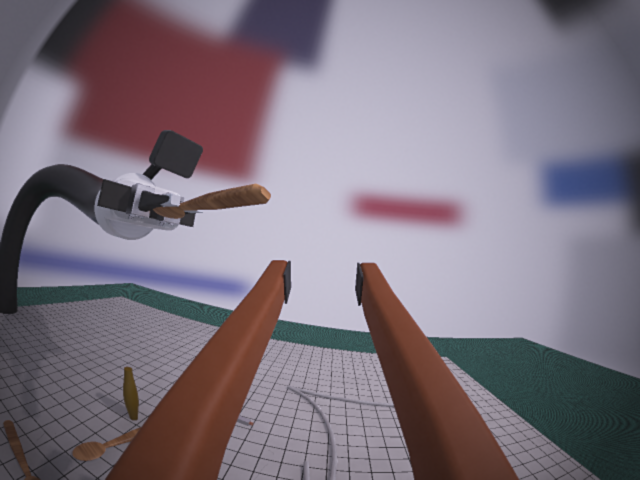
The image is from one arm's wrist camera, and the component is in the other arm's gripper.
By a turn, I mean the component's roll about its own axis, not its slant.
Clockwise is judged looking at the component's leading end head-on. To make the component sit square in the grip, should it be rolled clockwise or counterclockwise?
Counterclockwise
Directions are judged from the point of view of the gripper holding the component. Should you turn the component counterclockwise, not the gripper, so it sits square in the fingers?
No
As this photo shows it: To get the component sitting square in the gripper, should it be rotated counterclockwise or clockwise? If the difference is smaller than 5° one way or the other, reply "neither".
Counterclockwise
